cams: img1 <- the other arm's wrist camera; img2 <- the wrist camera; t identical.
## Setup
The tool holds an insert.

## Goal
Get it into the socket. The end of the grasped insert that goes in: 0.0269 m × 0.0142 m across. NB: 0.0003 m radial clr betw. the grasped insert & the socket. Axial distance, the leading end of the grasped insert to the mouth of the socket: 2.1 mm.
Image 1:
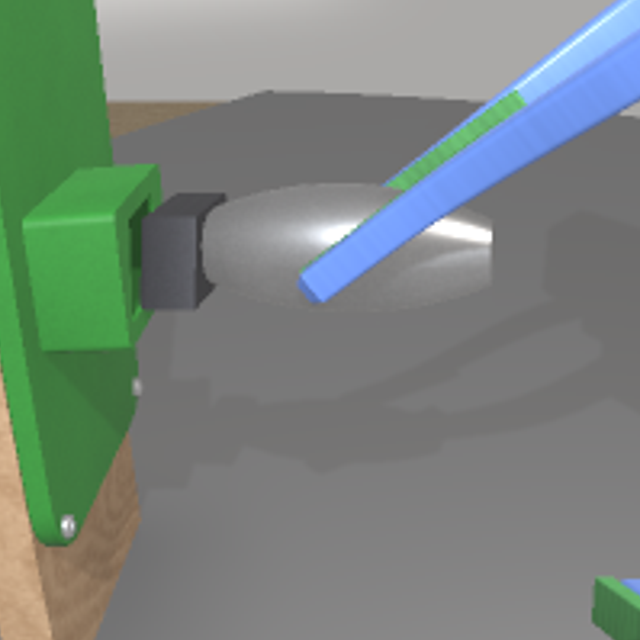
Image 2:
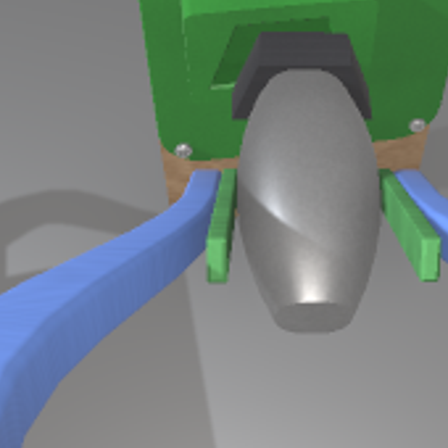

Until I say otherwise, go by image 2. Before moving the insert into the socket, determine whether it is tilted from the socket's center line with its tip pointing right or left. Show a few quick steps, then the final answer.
Tip at [302, 58]
50 mm back along its center line: [312, 286]
If it were straight, that would be at [360, 281]
The difference has a component of 48.1 px left
At about 6.63 px/mm, that's 48.1 / 6.63 = 7.3 mm
Its tail end leans asin(7.3 / 50) = 8° that way, so its tip points right
Answer: right
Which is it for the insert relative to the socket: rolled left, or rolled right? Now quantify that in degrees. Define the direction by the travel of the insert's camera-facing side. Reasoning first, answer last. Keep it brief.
Across its tip, its midline runs from [238, 58] to [365, 59]
Matched to the socket, that would run from [238, 58] to [365, 59]
So it's rolled about 0°
Answer: 0°
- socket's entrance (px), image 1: [145, 250]
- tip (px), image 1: [161, 244]
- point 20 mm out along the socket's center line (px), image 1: [264, 245]
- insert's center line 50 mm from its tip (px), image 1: [458, 251]
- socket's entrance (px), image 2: [281, 52]
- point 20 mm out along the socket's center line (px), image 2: [300, 128]
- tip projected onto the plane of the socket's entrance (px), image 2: [300, 51]
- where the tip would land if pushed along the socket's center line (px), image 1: [149, 245]
